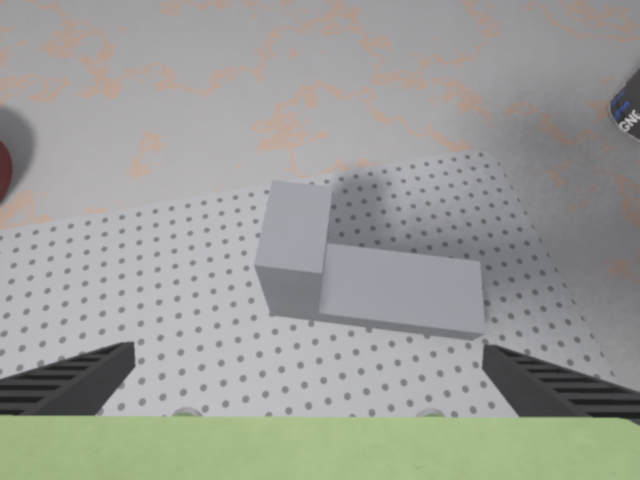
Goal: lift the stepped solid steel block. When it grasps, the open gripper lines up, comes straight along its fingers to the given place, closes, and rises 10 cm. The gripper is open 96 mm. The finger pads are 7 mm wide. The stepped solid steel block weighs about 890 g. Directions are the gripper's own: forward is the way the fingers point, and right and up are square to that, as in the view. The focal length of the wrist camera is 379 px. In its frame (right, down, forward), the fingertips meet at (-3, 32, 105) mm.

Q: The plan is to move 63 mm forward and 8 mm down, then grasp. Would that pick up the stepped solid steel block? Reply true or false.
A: false
